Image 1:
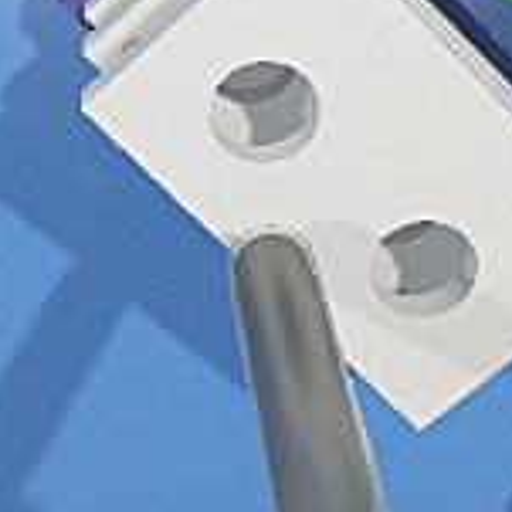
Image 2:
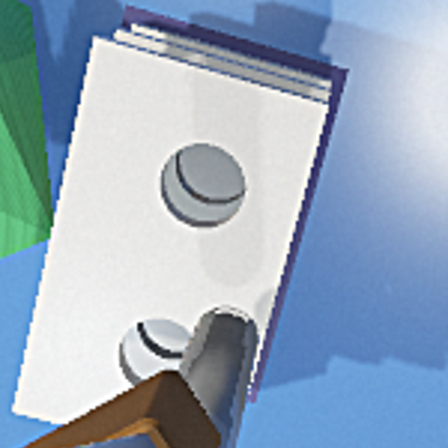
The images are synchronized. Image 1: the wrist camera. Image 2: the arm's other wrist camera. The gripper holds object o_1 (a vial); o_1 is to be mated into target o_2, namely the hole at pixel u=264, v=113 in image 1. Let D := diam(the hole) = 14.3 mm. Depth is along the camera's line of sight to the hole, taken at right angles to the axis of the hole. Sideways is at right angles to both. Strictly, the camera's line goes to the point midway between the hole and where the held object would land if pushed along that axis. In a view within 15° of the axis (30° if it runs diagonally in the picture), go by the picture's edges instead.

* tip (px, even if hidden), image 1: [269, 260]
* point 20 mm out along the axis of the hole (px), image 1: [283, 180]
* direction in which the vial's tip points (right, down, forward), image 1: [0.04, -0.30, 0.95]
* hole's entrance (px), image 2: [159, 357]
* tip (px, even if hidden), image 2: [226, 336]
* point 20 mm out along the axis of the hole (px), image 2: [141, 396]
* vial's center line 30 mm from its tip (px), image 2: [207, 398]
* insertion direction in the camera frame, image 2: [-0.01, -0.31, 0.95]
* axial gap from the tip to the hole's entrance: 11.5 mm
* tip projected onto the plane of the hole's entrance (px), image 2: [232, 317]
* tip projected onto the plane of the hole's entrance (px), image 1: [260, 217]
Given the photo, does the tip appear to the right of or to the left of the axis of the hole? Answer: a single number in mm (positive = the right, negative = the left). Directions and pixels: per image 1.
-3.9
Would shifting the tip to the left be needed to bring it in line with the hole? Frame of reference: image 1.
no
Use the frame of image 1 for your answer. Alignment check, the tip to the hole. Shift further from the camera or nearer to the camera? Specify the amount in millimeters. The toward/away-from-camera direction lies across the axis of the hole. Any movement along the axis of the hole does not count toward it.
nearer, 14.4 mm
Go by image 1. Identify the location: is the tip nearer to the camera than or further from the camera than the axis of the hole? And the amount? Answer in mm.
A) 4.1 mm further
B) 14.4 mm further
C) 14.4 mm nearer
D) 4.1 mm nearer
B
